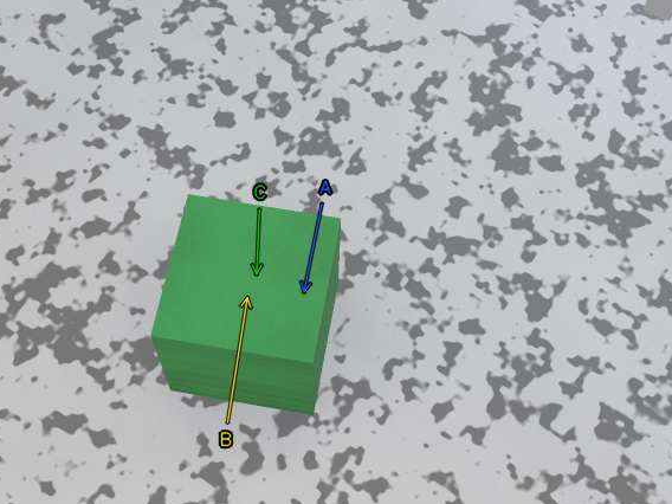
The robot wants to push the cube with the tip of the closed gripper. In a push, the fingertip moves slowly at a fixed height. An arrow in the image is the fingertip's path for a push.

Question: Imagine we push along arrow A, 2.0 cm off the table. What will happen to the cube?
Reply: It slides, and turns clockwise by about 30° (seen from above).
